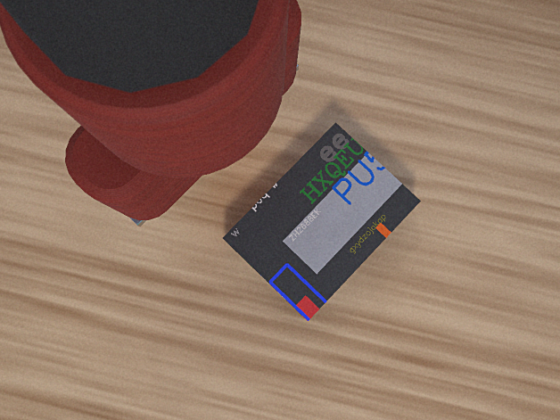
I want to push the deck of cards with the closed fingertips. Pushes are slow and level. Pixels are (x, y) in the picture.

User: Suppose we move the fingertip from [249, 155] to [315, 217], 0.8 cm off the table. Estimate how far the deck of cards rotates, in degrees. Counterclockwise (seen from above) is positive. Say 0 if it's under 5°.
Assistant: 0
